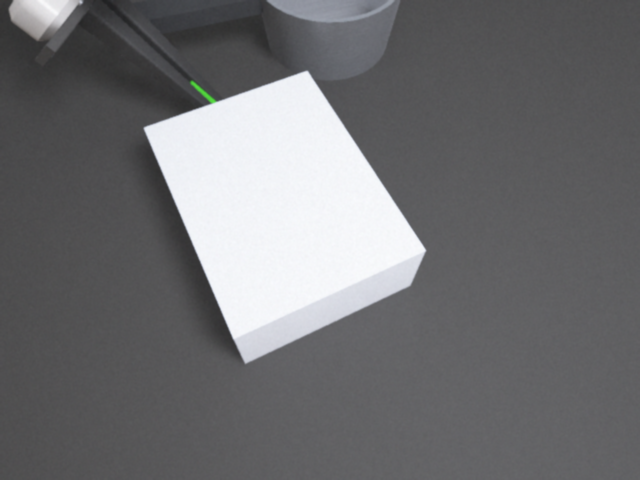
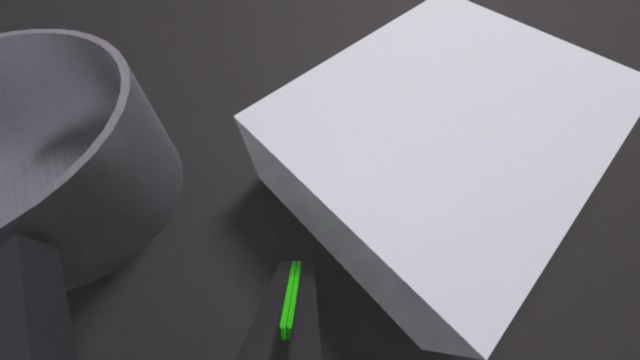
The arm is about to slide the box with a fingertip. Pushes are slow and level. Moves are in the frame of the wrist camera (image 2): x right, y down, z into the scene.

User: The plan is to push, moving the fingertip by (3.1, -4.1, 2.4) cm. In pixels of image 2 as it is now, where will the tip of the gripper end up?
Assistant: (358, 176)

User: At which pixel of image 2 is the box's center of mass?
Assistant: (434, 135)

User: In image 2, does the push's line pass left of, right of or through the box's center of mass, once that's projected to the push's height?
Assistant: Left of it

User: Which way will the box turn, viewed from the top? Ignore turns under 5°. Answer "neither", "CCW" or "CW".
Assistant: CW

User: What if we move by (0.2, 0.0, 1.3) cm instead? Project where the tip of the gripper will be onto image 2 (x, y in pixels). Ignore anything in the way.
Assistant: (302, 257)

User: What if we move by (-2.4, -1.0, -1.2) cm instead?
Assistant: (234, 251)
